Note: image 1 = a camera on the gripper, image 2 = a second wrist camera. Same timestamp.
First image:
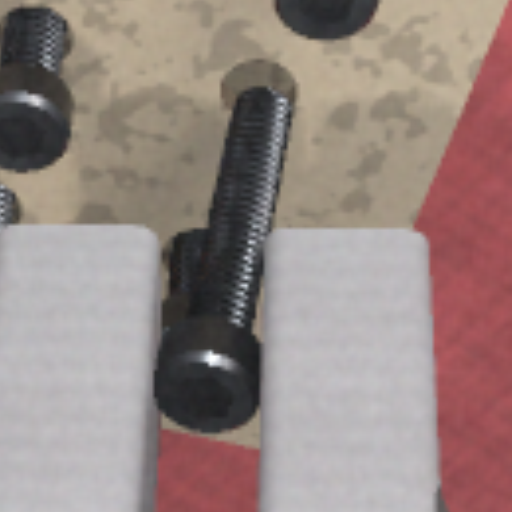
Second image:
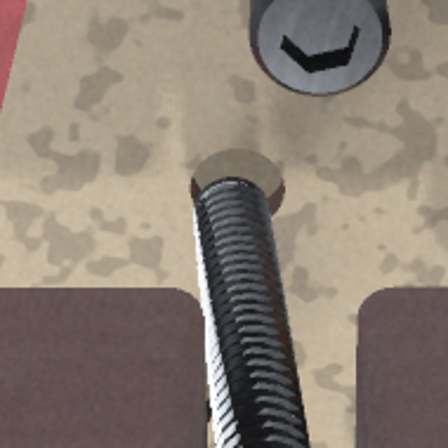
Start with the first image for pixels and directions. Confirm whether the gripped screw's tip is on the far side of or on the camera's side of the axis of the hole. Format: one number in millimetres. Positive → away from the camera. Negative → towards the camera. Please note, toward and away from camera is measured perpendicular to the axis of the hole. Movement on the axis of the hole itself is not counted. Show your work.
The first image: tip at (263, 108), hole at (258, 90)
The second image: tip at (230, 207), hole at (237, 189)
Let g be the gap along the axis, d the offset away from the first image's camera, and s the offset to the right in the first image
s ≈ 0.3 mm
In the first image it looks 1.2 mm out along the axis: 0.61 g + 0.79 d = 1.2
In the second image it looks 0.9 mm out along the axis: 0.55 g - 0.83 d + 0.03 s = 0.9
Solving: g = 1.8 mm, d = 0.1 mm
So: 0.1

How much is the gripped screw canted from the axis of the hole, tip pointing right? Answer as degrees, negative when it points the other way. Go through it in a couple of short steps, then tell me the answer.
Tip at (263, 108)
20 mm back along its center line: (219, 324)
If it were straight, that would be at (257, 324)
The difference has a component of 37.8 px left
At about 17.44 px/mm, that's 37.8 / 17.44 = 2.2 mm
Its back end leans asin(2.2 / 20) = 6° that way, so its tip points right
So: 6

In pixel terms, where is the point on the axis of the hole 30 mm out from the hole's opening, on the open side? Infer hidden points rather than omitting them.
(248, 427)

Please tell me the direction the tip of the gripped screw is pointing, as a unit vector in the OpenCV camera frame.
[0.12, -0.56, 0.82]

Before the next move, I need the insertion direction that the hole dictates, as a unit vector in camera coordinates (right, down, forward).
[0.01, -0.56, 0.83]

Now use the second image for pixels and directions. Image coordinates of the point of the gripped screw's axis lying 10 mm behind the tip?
(247, 331)

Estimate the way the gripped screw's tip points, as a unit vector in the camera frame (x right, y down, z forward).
[-0.10, -0.35, 0.93]

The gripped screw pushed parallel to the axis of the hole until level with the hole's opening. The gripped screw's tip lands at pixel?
(231, 187)

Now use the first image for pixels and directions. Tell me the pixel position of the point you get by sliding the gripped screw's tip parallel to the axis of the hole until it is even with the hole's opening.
(263, 91)

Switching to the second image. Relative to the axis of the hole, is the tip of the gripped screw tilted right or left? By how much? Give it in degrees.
6° left

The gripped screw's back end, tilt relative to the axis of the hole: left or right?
Right
